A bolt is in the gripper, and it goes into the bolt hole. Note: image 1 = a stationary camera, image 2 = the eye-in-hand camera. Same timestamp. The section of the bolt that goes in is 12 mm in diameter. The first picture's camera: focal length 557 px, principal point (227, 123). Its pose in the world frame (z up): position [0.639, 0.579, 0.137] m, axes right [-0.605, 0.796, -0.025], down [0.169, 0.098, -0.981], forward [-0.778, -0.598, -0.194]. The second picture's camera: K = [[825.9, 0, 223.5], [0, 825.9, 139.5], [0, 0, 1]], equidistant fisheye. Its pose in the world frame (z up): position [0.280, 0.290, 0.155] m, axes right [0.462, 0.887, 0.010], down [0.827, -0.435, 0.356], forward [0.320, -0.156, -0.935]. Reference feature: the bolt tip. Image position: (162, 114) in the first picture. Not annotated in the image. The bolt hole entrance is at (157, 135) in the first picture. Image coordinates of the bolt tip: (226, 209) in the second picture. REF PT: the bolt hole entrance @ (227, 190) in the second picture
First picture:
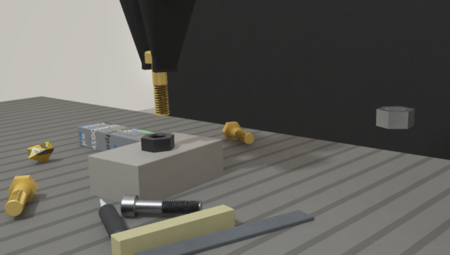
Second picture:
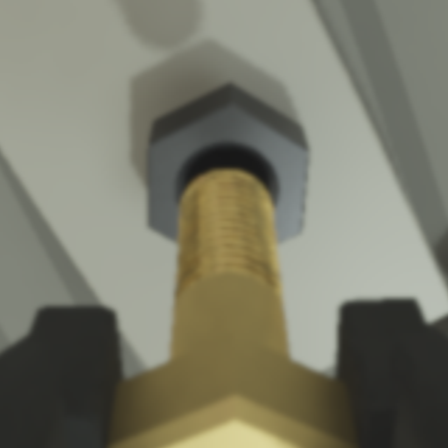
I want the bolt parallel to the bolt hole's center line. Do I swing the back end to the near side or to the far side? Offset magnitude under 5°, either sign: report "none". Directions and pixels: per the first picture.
none
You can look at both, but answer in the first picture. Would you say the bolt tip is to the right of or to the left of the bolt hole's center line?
Right
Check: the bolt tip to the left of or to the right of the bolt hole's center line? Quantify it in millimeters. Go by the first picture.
Right, 4.6 mm
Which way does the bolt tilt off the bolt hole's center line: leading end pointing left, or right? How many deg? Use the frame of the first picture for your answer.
Right, 1°
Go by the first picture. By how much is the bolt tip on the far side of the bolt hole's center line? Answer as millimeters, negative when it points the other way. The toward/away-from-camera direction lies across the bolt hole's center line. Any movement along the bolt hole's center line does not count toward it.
1.8
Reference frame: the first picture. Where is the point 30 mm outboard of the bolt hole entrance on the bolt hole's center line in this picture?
(155, 98)
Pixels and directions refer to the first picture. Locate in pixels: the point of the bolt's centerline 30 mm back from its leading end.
(159, 77)
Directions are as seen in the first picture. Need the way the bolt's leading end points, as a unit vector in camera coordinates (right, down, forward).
[0.05, 0.98, 0.20]
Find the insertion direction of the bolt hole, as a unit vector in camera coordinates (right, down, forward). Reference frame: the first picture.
[0.02, 0.98, 0.19]
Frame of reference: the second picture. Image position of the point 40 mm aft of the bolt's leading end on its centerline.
(230, 417)
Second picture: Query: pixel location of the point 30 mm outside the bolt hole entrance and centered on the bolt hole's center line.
(230, 296)
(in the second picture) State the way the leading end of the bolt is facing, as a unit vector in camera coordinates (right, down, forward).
[-0.01, -0.38, 0.93]
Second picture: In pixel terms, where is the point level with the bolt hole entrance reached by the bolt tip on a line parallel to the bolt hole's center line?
(225, 160)
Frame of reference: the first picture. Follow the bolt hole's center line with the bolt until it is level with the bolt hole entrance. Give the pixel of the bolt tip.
(163, 135)
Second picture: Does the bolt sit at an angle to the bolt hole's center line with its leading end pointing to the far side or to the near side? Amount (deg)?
Near side, 1°
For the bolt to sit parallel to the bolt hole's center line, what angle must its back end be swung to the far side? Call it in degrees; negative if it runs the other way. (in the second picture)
-1
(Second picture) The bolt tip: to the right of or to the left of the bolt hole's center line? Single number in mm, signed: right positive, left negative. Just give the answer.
-0.1
